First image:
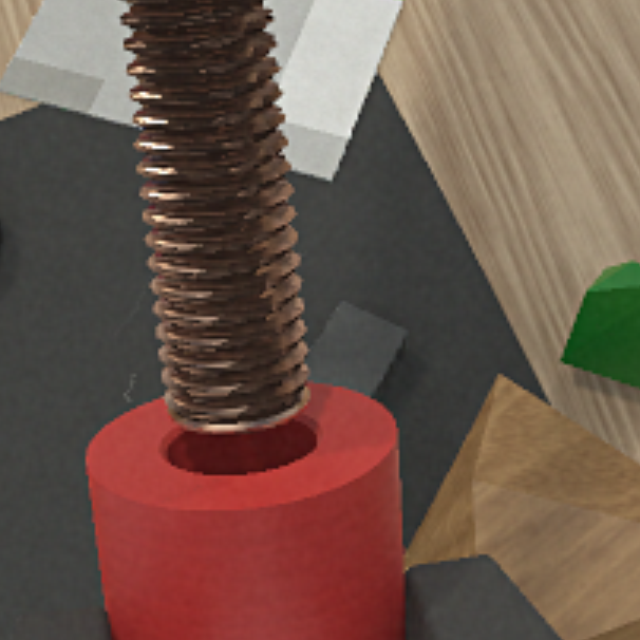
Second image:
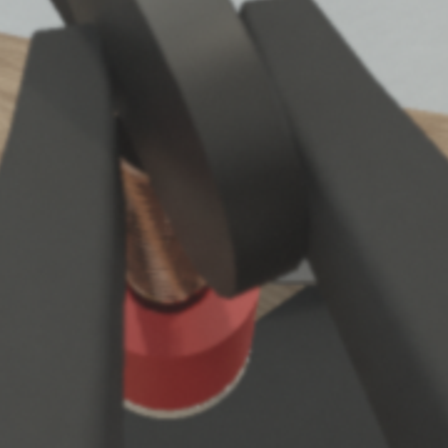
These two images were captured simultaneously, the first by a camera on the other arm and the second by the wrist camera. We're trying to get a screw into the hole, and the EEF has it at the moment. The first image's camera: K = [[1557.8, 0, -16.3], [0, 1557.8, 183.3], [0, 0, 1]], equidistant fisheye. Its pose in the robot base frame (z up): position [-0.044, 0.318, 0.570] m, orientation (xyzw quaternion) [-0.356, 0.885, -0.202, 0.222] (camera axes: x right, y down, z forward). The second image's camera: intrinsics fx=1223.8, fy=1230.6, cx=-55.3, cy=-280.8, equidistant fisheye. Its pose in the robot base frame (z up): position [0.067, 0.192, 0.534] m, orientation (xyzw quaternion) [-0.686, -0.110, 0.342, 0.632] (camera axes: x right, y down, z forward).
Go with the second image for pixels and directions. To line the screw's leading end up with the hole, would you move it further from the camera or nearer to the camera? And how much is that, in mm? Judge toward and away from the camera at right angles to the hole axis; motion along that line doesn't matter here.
0.1 mm further

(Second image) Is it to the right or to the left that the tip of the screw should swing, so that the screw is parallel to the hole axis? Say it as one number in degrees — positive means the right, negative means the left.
0
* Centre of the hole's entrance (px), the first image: (241, 439)
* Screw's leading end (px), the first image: (238, 407)
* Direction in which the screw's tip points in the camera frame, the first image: [0.14, 0.96, 0.23]
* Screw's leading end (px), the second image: (168, 263)
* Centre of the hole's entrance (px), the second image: (168, 270)
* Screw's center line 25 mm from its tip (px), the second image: (165, 166)
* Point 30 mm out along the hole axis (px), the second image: (165, 152)
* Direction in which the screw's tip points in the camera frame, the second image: [0.16, 0.73, 0.66]
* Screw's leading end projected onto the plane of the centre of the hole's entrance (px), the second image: (168, 271)
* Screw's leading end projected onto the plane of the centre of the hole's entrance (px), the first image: (241, 439)

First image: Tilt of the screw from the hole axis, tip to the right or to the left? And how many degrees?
0°
